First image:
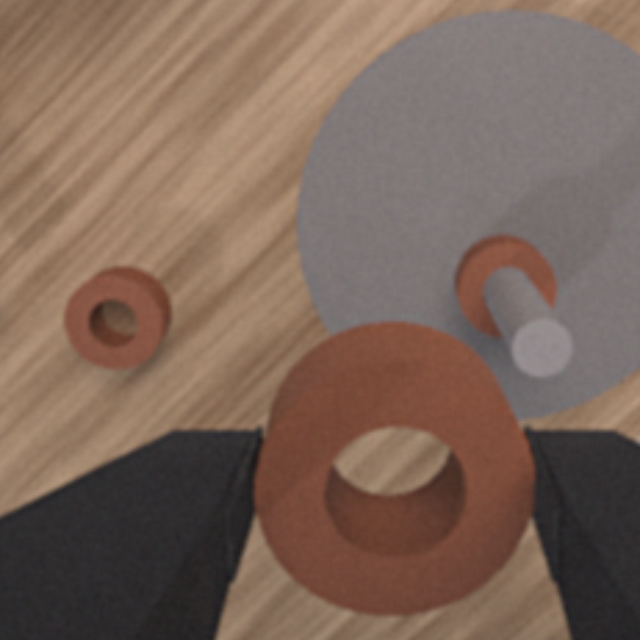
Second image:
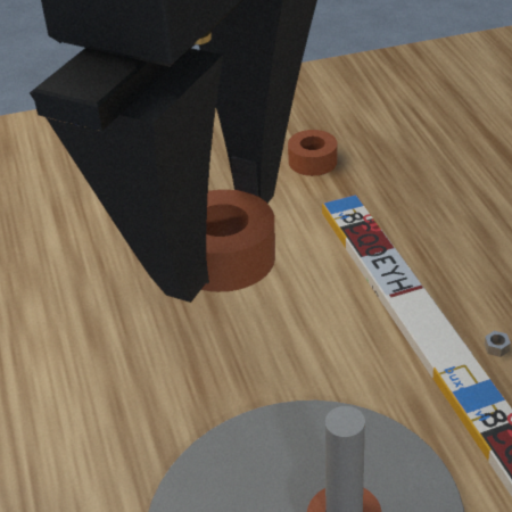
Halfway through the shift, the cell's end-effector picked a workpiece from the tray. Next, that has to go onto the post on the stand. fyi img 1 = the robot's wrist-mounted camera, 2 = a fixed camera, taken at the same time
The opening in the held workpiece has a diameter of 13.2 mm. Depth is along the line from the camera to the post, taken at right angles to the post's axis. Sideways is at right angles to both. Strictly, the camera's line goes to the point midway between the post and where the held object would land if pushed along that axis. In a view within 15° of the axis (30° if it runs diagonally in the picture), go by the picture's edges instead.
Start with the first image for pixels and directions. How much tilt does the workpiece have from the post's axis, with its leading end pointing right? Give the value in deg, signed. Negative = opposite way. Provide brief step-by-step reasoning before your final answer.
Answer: Leading end at (389, 437)
10 mm back along its center line: (395, 482)
If it were straight, that would be at (391, 481)
The difference has a component of 2.5 px right
At about 10.56 px/mm, that's 2.5 / 10.56 = 0.2 mm
Its tail end leans asin(0.2 / 10) = 1° that way, so its leading end points left
Answer: -1

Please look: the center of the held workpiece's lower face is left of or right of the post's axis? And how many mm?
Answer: 24.4 mm left

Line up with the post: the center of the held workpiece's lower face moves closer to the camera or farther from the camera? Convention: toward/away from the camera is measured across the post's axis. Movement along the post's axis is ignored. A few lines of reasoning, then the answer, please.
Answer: The first image: leading end at (389, 437), post at (542, 348)
The second image: leading end at (223, 258), post at (345, 421)
Let g be the gap along the axis, d the offset away from the first image's camera, and s the offset to the right in the first image
s ≈ -24.4 mm
In the first image it looks 0.0 mm out along the axis: 0.36 g + 0.92 d + 0.17 s = 0.0
In the second image it looks 39.3 mm out along the axis: 0.66 g - 0.02 d + 0.75 s = 39.3
Solving: g = 86.4 mm, d = -29.3 mm
Answer: Farther

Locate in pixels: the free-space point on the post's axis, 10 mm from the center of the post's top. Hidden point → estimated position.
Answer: (552, 364)

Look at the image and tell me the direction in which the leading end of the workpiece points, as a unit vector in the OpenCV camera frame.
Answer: [-0.06, -0.24, 0.97]

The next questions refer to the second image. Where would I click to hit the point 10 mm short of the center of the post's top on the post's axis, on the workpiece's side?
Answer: (345, 399)

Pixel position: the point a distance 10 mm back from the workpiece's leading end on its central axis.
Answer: (221, 226)

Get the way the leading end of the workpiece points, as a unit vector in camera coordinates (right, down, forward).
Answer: [-0.05, 0.83, 0.56]

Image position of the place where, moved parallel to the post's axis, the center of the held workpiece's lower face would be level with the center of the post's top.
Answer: (241, 483)

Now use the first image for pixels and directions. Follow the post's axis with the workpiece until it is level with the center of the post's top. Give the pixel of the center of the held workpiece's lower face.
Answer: (380, 259)

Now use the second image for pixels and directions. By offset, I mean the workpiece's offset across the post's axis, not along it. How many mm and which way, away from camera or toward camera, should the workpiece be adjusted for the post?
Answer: 21.4 mm away from the camera.
